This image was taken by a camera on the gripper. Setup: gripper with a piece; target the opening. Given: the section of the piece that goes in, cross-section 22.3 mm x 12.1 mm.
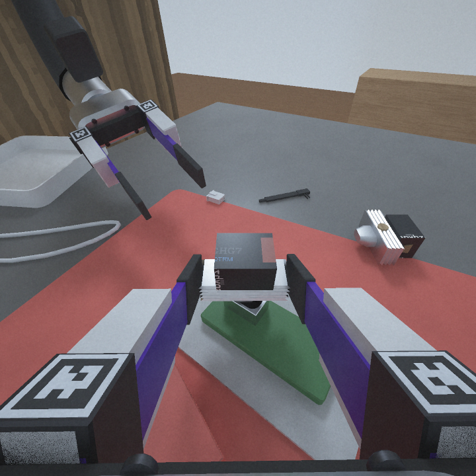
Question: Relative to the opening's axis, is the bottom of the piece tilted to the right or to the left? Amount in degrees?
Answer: 2° left

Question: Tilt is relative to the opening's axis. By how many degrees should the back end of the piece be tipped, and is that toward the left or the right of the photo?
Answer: 2°, toward the left.

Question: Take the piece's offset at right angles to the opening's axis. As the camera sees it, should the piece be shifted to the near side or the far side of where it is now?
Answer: the far side

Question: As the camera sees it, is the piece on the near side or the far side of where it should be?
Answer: the near side

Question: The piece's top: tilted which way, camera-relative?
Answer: Toward the camera.

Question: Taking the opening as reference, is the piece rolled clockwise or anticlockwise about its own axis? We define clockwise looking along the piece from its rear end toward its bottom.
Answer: anticlockwise

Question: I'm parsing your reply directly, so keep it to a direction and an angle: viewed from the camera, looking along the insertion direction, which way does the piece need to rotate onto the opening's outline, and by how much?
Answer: clockwise 36°

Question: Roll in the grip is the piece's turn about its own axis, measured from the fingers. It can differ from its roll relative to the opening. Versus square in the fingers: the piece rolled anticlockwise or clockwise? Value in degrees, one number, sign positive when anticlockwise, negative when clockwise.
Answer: 0
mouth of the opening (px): [246, 295]
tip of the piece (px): [243, 296]
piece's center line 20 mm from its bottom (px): [244, 279]
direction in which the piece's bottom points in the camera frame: [-0.01, 0.71, 0.71]
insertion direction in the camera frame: [0.02, 0.73, 0.68]
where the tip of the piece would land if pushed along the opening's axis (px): [243, 298]
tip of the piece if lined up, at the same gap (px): [245, 294]
